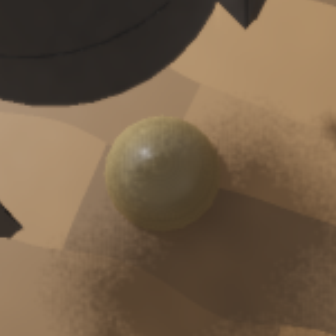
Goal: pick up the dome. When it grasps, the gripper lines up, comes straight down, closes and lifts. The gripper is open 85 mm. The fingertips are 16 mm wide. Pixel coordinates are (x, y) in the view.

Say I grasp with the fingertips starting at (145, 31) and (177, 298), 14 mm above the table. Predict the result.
It slips out of the fingers as they lift.
